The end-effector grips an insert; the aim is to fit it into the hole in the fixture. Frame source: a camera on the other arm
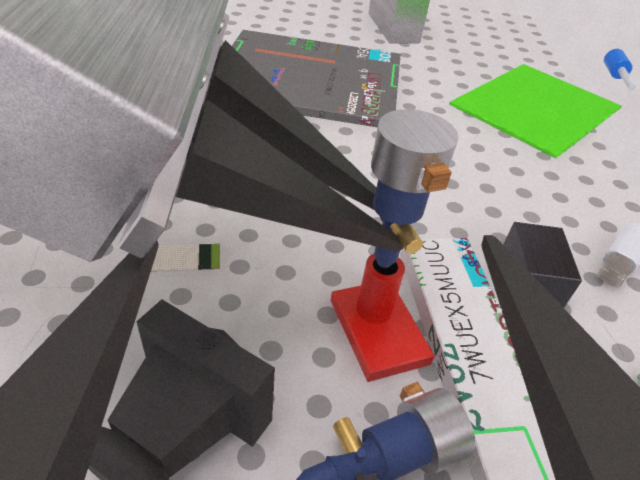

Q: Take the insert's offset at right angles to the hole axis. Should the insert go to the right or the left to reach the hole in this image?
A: The right
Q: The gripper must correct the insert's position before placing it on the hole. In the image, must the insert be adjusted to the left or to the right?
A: To the right
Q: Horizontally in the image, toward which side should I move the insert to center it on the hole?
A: The right.
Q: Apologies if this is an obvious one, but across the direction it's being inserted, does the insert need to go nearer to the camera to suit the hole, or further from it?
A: further
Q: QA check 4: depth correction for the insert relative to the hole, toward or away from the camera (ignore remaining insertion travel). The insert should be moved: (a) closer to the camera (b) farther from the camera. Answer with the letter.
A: b
